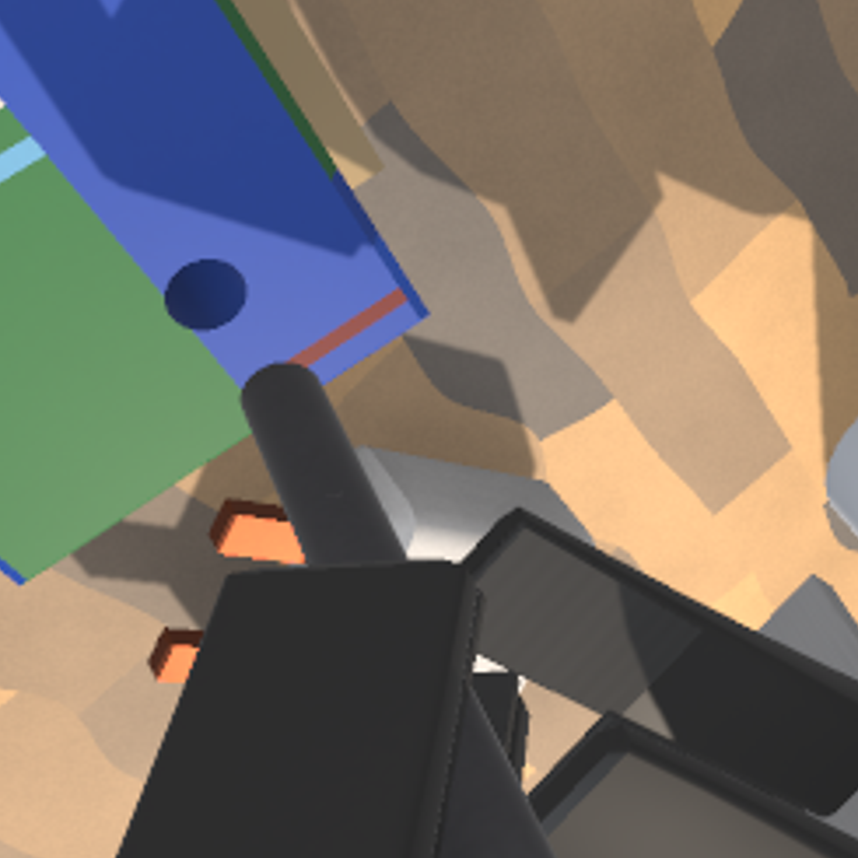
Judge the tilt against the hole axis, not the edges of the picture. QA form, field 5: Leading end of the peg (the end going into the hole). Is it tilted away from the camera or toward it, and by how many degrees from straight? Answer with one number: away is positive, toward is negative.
7°
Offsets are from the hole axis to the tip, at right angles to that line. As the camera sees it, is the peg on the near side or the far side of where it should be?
the far side
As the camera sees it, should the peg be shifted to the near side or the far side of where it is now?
the near side
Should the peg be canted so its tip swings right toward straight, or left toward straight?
Left
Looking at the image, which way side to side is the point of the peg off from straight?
Right
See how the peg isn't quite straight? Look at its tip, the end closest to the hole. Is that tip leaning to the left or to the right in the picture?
Right
